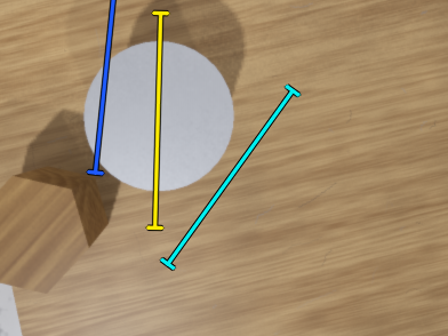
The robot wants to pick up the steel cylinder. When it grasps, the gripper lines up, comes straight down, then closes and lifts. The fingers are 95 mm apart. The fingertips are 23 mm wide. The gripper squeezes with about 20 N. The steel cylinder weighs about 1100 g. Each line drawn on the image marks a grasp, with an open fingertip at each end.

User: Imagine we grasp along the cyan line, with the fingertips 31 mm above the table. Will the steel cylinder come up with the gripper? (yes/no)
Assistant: no
